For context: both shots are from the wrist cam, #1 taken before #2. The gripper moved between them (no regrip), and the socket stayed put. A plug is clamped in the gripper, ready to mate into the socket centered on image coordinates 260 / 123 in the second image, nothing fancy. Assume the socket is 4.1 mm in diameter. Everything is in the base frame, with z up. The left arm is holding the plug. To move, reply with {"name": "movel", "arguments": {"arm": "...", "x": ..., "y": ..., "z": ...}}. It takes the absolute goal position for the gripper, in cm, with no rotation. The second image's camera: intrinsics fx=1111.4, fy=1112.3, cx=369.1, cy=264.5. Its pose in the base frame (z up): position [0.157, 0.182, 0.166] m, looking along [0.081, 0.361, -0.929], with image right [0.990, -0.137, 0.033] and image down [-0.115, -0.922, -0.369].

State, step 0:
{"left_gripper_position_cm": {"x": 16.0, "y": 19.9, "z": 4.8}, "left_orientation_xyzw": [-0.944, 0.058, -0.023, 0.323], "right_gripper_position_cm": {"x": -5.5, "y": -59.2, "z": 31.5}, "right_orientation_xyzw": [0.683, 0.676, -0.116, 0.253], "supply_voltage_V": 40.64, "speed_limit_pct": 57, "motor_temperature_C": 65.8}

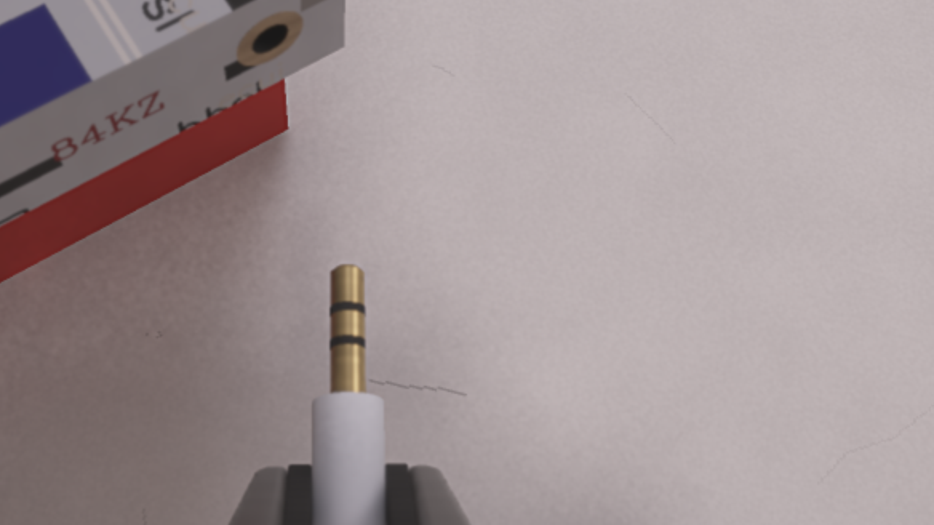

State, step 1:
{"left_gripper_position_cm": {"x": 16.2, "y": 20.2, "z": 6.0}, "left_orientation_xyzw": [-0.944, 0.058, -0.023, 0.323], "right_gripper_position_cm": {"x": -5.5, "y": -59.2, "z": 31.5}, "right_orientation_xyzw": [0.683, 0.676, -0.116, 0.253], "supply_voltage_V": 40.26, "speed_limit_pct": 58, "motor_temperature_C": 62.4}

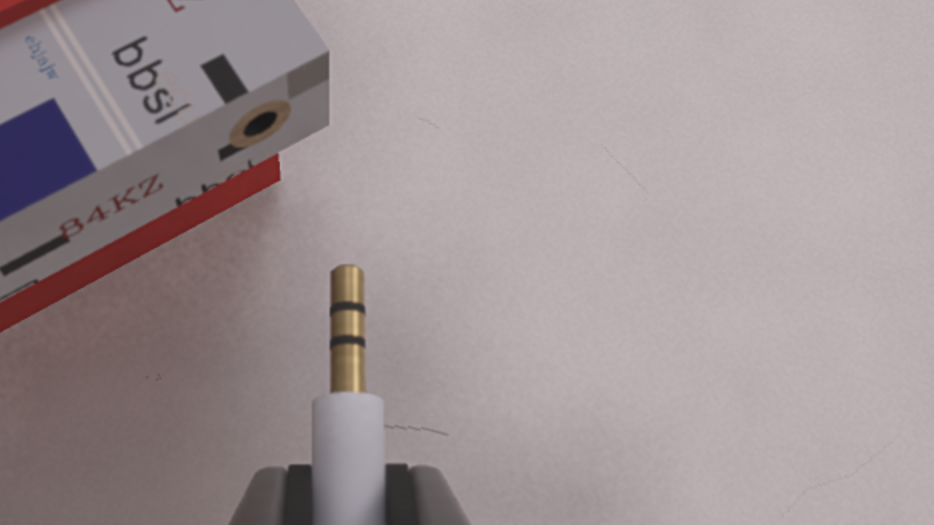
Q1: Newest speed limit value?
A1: 58%
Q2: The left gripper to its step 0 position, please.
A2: {"name": "movel", "arguments": {"arm": "left", "x": 16.0, "y": 19.9, "z": 4.8}}
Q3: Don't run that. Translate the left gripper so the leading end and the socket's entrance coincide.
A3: {"name": "movel", "arguments": {"arm": "left", "x": 15.5, "y": 21.8, "z": 6.3}}
